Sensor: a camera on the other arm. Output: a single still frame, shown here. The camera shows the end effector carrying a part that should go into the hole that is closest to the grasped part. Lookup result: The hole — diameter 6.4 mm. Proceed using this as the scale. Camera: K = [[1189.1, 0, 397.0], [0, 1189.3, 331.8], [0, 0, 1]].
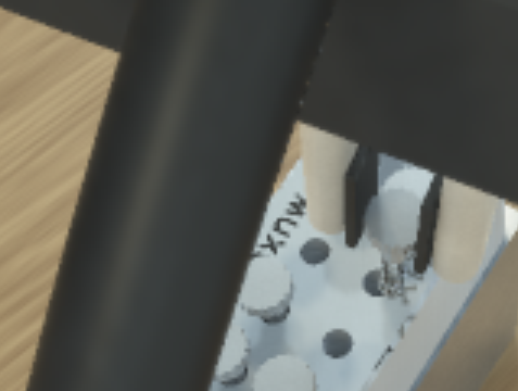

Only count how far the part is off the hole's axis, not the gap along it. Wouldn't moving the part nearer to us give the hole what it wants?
No
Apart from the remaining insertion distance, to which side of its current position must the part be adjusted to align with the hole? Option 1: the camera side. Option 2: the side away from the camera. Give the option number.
2
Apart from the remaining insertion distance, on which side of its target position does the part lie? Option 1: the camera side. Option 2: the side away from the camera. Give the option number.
1
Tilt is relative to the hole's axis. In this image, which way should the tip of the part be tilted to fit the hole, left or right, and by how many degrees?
Right, 7 degrees
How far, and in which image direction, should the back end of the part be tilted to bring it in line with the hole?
7° to the left
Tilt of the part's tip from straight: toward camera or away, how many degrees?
Away, 6°
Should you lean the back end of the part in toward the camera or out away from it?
away
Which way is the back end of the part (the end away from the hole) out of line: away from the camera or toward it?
Toward it
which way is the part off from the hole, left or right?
right
